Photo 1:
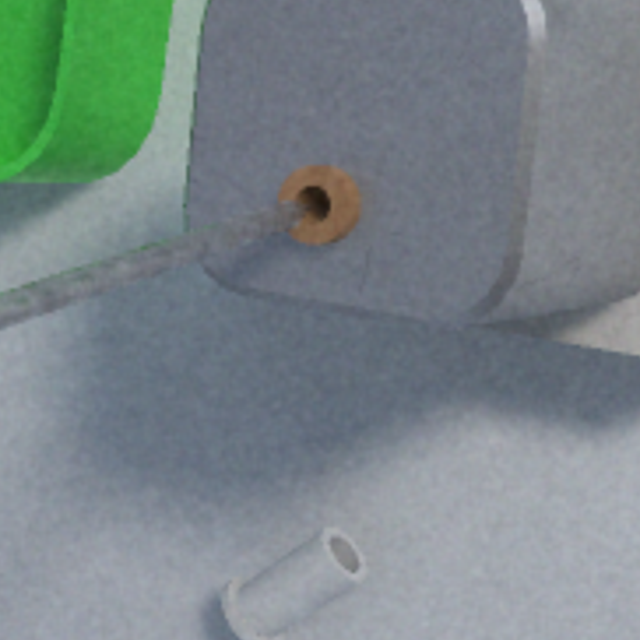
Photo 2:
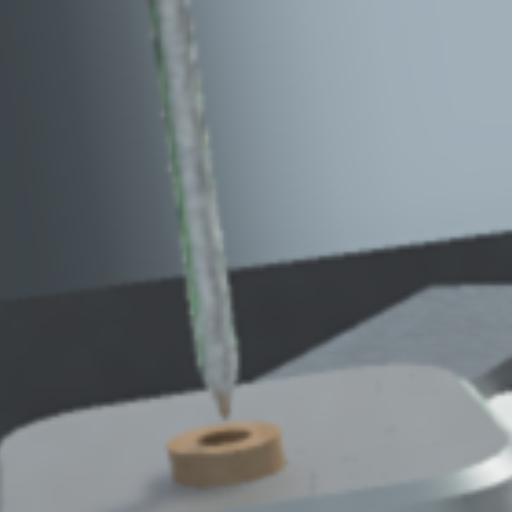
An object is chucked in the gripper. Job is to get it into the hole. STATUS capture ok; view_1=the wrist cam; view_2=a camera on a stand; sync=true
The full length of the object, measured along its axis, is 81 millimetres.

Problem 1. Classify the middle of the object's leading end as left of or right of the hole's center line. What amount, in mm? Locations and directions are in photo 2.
right, 0.4 mm
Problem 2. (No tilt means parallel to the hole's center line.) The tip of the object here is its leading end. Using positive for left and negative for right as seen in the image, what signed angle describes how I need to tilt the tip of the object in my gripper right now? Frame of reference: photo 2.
-2°
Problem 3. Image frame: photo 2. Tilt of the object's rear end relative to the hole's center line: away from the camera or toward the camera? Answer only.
toward
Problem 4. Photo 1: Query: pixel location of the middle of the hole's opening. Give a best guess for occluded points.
(312, 205)
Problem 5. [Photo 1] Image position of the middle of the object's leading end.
(309, 207)
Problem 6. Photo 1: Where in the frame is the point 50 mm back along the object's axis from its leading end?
(67, 288)
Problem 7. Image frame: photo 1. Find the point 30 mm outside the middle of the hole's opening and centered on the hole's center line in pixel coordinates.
(179, 208)
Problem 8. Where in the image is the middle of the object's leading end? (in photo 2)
(225, 418)
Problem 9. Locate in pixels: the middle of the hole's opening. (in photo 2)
(223, 437)
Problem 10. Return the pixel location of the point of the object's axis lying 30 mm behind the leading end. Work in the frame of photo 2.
(179, 85)
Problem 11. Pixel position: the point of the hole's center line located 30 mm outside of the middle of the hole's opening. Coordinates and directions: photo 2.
(166, 97)
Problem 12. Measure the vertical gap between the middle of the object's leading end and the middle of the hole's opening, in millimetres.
1.7 mm
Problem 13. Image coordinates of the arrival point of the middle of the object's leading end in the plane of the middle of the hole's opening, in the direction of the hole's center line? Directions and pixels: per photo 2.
(228, 437)
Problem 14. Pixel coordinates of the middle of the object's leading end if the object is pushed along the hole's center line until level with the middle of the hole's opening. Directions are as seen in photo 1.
(315, 206)
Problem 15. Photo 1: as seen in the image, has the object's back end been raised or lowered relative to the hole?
it's been lowered.
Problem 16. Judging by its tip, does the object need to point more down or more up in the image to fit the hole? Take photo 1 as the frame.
down
